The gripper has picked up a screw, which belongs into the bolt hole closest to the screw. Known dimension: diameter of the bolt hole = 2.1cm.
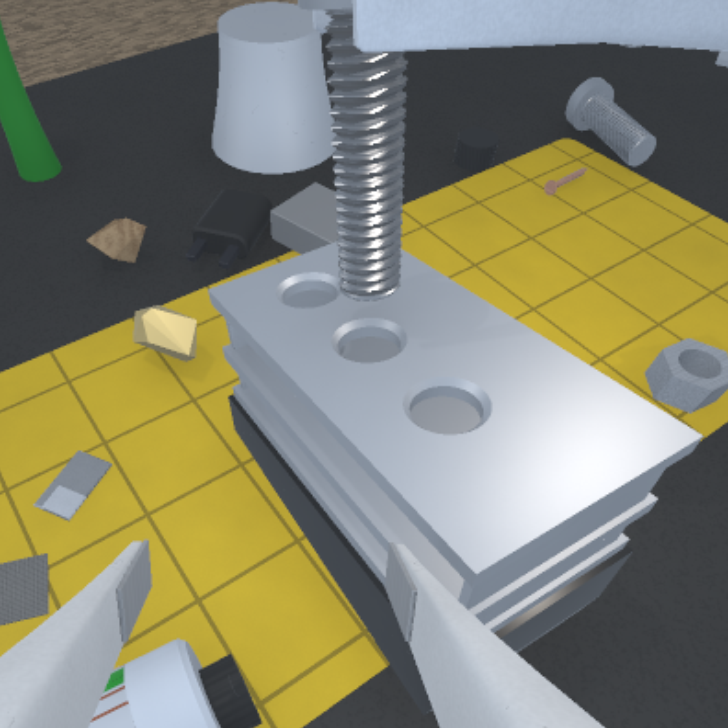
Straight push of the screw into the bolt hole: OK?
Not yet. Swing the screw's tail end 3.0° to the near side, pivoting on its tip. Shift the screw 10 mm to the near side. Then guide it straight in.
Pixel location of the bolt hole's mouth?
(369, 339)
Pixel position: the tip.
(369, 287)
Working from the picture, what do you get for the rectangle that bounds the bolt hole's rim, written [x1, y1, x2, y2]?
[337, 321, 401, 359]
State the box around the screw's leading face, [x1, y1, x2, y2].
[342, 273, 398, 301]
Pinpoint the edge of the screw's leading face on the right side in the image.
(398, 285)
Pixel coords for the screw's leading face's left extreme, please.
(341, 288)
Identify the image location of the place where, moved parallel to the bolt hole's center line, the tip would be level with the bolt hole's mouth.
(369, 321)
